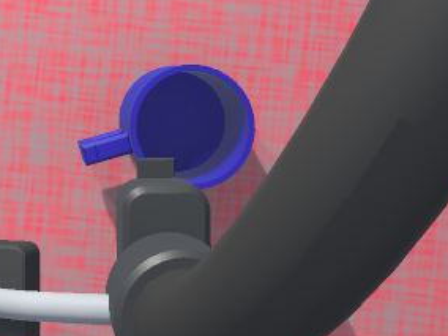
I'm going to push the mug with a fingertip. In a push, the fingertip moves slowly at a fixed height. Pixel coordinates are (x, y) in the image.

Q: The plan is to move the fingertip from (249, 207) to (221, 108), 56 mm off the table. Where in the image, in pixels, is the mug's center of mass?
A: (171, 126)

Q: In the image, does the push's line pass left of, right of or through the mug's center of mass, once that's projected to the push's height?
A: Right of it

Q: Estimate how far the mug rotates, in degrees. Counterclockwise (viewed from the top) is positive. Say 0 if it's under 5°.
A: 49
